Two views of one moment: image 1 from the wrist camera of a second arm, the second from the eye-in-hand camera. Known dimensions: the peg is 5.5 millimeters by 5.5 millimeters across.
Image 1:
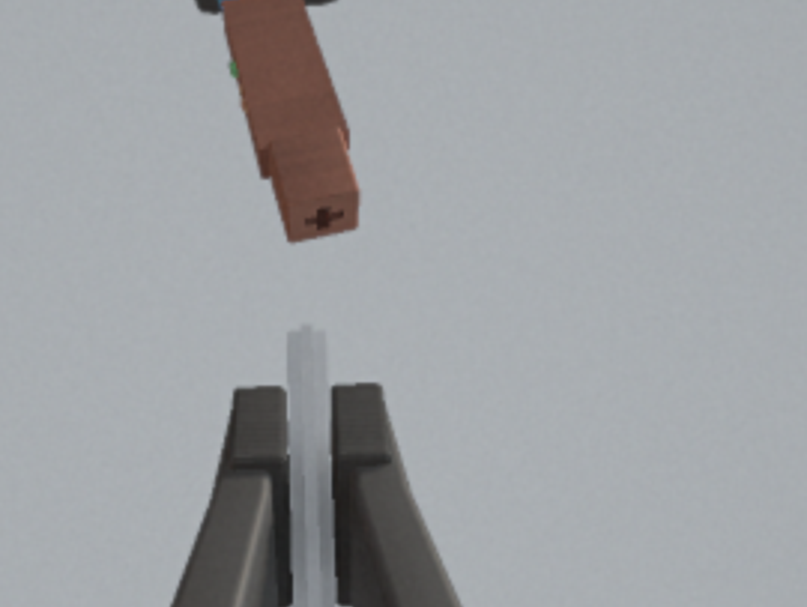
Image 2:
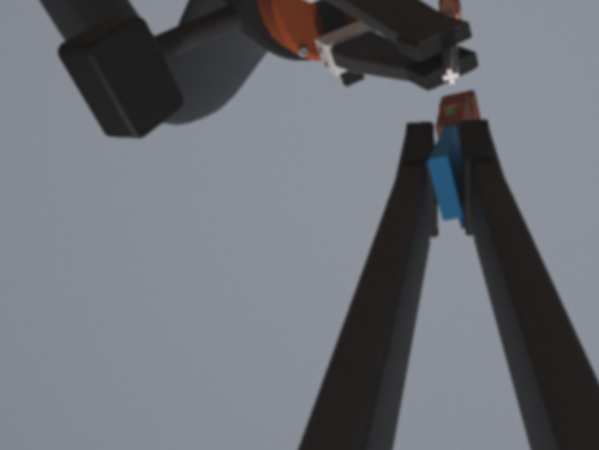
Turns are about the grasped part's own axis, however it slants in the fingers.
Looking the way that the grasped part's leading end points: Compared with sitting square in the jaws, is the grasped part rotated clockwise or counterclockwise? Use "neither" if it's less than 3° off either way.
Counterclockwise
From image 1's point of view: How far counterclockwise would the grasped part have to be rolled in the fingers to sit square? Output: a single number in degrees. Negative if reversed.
11
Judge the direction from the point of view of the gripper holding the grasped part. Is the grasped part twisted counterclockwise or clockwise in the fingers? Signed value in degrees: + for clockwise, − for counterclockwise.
-11
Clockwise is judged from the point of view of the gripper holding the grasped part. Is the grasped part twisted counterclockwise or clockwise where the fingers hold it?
Counterclockwise
